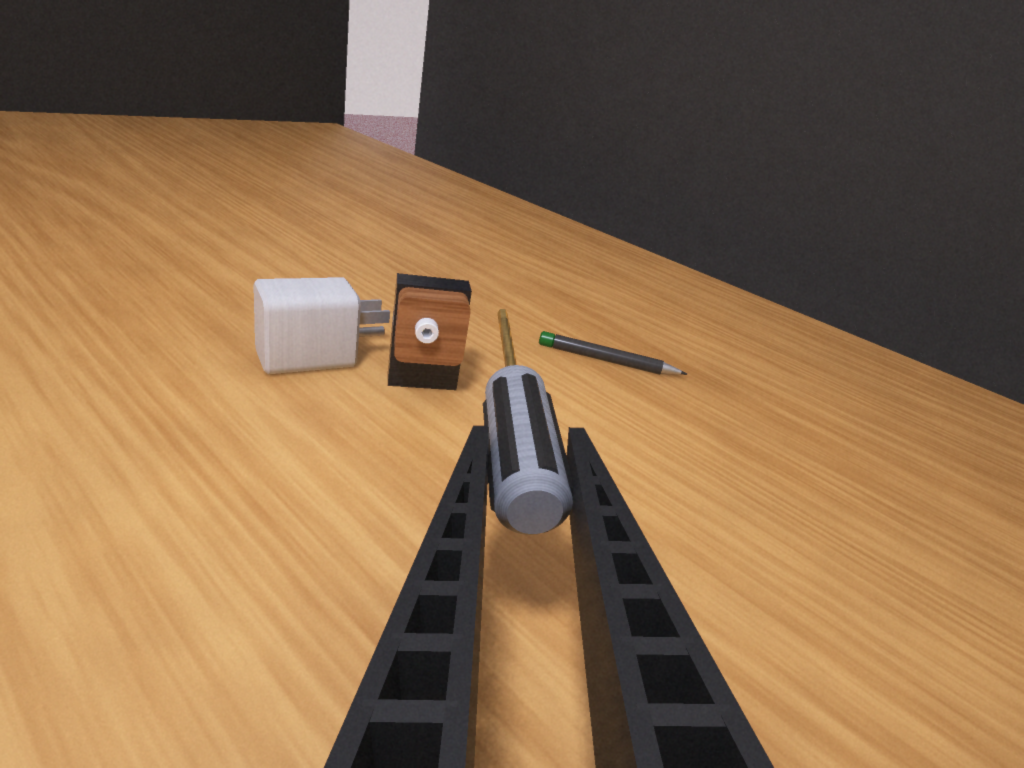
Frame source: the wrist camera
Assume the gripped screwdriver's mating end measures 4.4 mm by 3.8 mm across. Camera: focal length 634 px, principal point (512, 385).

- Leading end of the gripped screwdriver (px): (502, 312)
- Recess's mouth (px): (427, 333)
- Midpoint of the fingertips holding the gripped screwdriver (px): (527, 450)
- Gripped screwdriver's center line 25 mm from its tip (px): (506, 337)
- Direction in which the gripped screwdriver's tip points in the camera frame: [-0.08, -0.49, 0.87]
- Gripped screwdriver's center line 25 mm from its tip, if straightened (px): (512, 339)
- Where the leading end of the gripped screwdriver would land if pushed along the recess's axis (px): (501, 311)
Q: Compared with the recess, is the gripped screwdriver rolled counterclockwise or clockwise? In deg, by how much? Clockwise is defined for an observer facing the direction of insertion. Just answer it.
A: 9 degrees counterclockwise
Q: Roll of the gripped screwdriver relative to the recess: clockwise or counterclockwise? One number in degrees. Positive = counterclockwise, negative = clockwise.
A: 9
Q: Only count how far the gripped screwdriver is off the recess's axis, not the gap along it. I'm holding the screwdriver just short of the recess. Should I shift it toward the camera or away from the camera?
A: I should shift it away from the camera.
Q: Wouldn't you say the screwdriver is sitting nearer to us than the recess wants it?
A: Yes
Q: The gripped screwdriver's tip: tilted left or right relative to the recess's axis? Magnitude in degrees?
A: 5 degrees right
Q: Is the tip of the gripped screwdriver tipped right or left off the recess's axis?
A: Right
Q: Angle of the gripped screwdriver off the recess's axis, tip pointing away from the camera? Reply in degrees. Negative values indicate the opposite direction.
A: 3
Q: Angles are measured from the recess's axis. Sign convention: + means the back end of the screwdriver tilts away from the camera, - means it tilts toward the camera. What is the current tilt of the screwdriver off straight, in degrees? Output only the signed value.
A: -3
